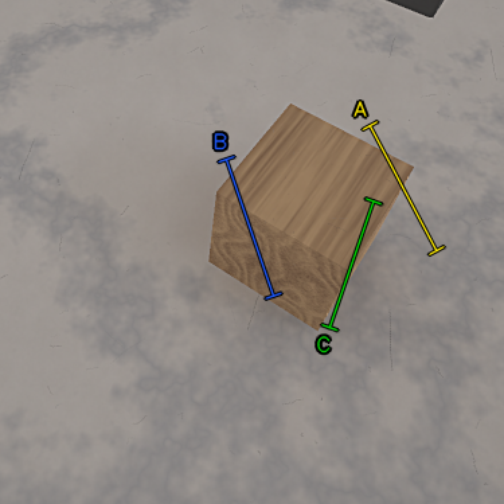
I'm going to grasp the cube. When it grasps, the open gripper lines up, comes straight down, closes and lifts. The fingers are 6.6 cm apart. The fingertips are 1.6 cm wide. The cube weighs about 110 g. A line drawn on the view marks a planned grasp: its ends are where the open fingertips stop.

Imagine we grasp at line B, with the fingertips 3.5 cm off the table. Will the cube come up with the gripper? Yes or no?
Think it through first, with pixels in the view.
Open fingertips: [226, 159] and [273, 295]
Way in: clear.
The fingers overlap it by 2.1 cm from their tips.
They meet a corner or a slope.
That's too steep for friction to hold.
Answer: No
